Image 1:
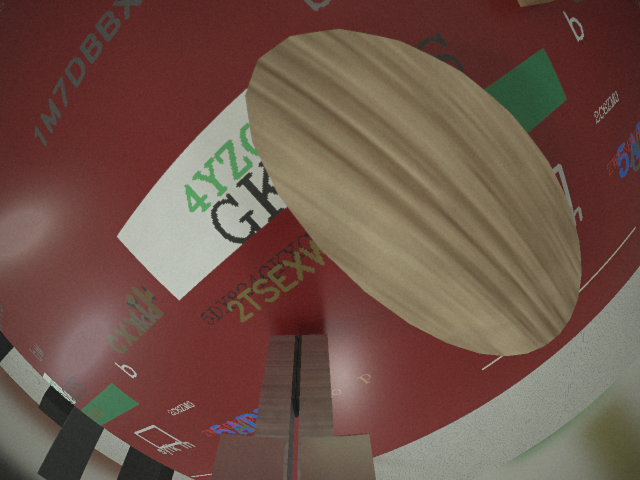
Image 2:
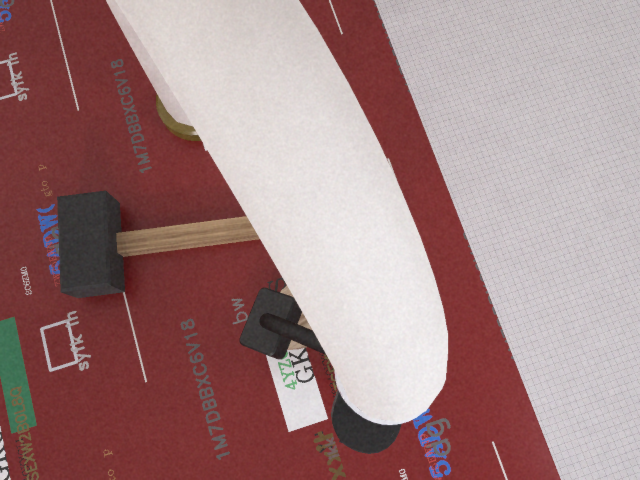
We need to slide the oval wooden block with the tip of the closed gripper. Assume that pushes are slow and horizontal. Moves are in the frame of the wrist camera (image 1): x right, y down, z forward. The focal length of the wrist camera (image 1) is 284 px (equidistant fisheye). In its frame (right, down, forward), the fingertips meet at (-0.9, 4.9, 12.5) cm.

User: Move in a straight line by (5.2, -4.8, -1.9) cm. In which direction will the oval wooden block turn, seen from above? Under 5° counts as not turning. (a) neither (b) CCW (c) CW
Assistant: a

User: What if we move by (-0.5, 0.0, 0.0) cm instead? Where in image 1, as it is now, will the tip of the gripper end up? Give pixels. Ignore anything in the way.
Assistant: (289, 345)

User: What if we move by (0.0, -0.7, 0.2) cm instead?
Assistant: (299, 330)
